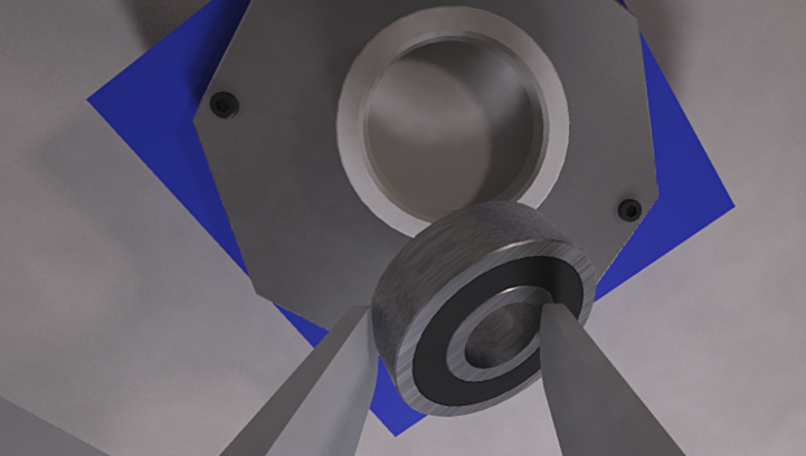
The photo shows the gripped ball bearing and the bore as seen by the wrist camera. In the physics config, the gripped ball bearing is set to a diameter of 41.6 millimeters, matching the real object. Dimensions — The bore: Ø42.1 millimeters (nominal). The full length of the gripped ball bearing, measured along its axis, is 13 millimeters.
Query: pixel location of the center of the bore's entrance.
(455, 132)
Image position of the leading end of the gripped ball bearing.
(470, 293)
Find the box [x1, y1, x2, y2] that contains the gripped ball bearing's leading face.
[368, 201, 558, 370]
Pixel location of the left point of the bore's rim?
(362, 133)
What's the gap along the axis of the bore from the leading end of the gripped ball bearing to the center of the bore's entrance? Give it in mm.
Can't tell exactly from nearly end-on: about 17 to 30 mm. A side view would help.
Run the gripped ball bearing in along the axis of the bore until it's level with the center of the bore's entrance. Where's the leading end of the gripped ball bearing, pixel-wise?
(460, 253)
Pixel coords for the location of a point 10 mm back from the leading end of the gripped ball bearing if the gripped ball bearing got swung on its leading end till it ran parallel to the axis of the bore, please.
(476, 313)
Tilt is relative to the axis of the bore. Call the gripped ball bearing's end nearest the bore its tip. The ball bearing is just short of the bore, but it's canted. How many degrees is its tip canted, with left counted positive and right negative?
+22.6°
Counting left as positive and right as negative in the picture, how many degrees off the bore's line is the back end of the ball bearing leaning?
-22.6°
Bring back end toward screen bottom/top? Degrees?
Toward screen top, 20.1°
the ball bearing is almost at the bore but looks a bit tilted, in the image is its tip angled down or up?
its tip is angled up.
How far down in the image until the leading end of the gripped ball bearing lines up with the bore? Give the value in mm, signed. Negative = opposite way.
-29
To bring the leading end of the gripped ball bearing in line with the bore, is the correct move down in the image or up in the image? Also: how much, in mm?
29 mm up
